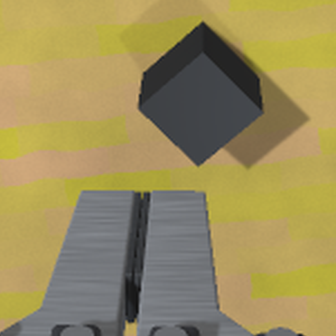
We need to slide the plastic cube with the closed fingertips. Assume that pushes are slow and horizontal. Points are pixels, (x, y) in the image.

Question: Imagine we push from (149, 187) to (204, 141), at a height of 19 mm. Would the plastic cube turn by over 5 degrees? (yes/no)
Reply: yes
